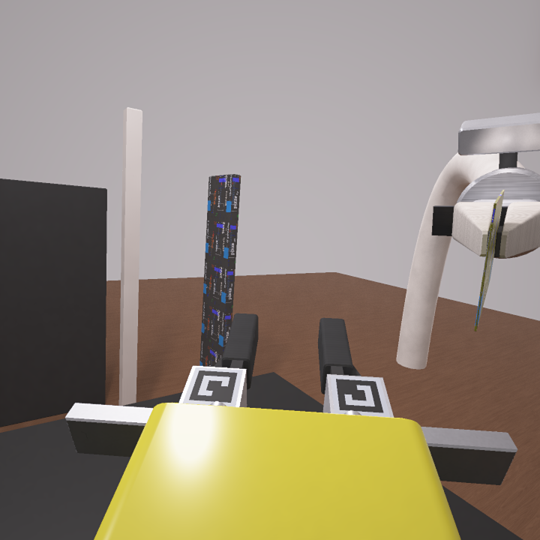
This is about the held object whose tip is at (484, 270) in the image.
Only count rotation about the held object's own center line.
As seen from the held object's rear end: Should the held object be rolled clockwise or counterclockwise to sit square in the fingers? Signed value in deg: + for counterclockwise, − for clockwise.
-3

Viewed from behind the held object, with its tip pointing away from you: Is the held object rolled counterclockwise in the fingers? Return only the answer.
yes
